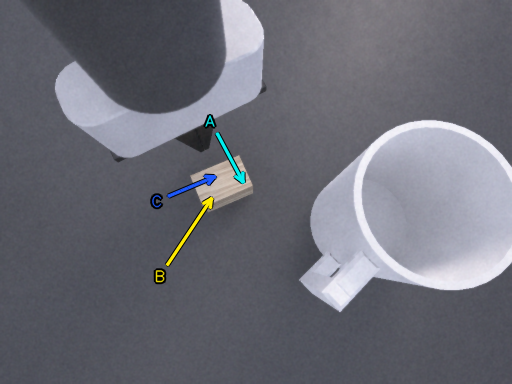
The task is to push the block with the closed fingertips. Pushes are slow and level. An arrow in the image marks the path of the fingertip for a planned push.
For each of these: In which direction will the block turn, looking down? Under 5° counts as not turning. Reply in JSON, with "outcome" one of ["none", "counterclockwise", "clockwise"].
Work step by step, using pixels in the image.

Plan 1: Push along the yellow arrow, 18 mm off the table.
Center of mass: (223, 184)
Path: (167, 264) to (211, 198)
Looking along the push, its line passes 1 mm left of the center of mass.
That leaves almost no lever to turn it.
Answer: {"outcome": "none"}
